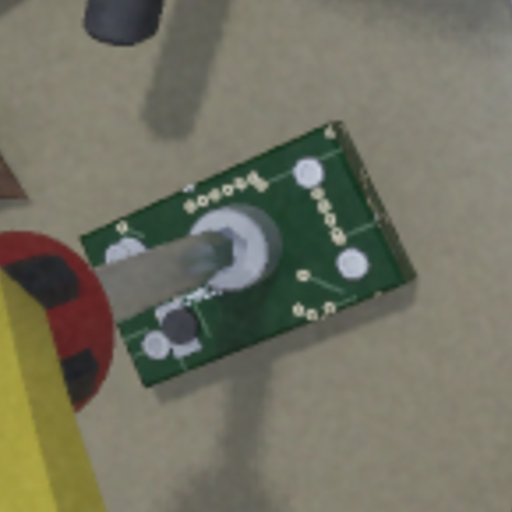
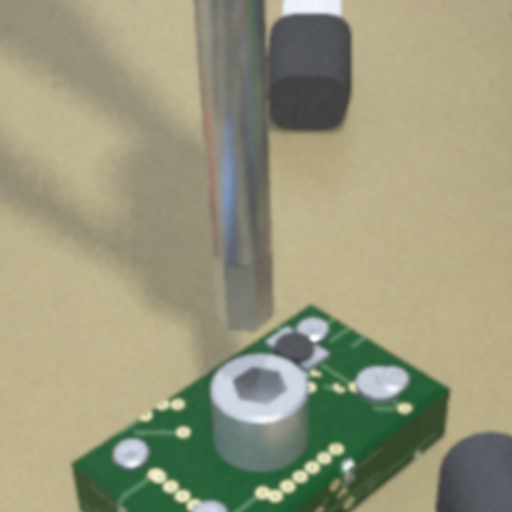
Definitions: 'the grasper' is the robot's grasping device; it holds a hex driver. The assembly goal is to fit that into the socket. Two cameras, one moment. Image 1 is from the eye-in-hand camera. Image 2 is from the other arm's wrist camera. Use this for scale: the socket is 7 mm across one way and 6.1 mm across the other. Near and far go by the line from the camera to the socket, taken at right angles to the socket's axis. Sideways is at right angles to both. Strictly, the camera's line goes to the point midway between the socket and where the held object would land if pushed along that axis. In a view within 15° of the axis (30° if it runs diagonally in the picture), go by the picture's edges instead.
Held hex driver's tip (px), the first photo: (213,252)
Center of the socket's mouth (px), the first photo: (225,249)
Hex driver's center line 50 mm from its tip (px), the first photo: (86,302)
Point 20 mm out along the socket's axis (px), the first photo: (183,264)
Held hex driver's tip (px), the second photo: (244,316)
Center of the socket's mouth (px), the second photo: (259,385)
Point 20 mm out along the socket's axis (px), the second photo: (256,253)
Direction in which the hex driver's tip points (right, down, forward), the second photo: [0.04, 0.75, 0.66]
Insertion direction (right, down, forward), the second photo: [0.03, 0.75, 0.66]
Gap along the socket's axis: 12.1 mm
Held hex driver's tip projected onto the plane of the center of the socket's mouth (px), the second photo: (247,393)
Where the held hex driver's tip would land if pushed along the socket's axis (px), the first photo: (238,244)

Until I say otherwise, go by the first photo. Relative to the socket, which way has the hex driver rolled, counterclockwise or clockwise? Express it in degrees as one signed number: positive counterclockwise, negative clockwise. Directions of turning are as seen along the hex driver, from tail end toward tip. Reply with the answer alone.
11

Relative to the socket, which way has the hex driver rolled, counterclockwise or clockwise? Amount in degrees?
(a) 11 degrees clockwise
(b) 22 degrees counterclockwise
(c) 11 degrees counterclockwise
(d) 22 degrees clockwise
c

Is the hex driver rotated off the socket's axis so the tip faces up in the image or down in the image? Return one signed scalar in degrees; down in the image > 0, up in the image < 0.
-1

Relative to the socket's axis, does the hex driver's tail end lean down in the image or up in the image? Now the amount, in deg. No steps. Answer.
Down, 1 degree

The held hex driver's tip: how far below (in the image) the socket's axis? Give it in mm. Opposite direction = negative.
-0.1

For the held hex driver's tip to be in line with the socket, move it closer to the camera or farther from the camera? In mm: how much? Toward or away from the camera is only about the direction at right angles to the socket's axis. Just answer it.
Farther, 2.0 mm
